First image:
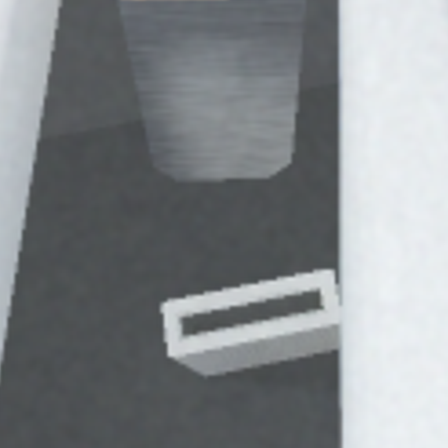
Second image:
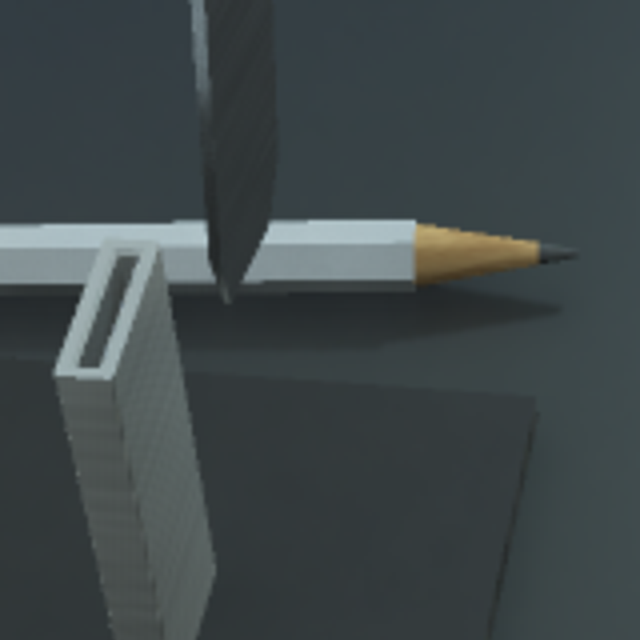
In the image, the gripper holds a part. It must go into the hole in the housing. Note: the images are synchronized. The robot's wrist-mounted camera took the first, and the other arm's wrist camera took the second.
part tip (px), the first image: x=223, y=176
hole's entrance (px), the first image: x=251, y=312
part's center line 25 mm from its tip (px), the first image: x=219, y=116
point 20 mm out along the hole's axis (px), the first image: x=242, y=297
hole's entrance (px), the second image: x=107, y=307
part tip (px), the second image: x=247, y=264
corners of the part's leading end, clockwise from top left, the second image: x=263, y=226, x=268, y=227, x=230, y=304, x=224, y=302
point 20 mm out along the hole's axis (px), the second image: x=78, y=157
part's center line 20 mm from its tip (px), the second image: x=239, y=118
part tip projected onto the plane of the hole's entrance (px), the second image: x=253, y=311
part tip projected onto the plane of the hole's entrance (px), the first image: x=226, y=185

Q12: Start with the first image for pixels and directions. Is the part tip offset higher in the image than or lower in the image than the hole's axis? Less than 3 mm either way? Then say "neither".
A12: higher

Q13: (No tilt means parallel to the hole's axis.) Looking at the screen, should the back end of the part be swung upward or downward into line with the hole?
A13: downward

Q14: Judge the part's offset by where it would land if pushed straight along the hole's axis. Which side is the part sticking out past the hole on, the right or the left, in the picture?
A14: left

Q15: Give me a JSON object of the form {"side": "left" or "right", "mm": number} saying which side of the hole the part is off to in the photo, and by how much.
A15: {"side": "left", "mm": 3.8}

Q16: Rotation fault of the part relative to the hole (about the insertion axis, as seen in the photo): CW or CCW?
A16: CW

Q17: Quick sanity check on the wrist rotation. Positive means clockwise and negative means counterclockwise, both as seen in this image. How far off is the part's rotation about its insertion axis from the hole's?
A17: 8°

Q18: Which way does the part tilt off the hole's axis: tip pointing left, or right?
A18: left

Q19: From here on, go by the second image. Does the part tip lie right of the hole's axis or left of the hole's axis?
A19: right

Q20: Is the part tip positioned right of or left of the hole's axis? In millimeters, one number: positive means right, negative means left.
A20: 15.8

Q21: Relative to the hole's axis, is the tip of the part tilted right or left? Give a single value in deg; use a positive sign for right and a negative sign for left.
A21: -3
